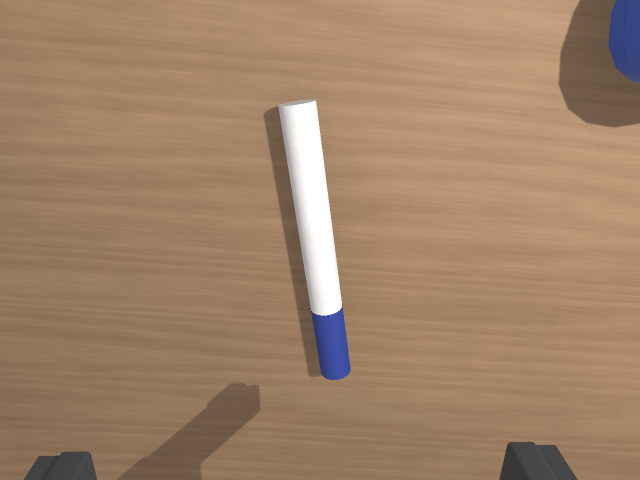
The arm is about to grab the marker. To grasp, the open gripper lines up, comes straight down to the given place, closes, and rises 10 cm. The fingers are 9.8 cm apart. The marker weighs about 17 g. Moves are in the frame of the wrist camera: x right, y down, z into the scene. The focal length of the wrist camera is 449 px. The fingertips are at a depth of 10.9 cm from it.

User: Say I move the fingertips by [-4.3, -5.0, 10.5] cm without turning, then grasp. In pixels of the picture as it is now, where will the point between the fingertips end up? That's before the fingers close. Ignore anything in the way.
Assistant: [221, 252]

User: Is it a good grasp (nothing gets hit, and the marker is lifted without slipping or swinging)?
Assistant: No.

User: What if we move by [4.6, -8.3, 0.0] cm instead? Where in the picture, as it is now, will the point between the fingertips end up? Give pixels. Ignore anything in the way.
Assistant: [491, 129]

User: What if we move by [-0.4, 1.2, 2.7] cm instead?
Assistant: [293, 463]

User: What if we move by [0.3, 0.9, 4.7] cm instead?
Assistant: [317, 426]

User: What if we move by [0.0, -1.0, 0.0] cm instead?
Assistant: [302, 430]

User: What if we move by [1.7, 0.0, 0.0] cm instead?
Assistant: [374, 471]
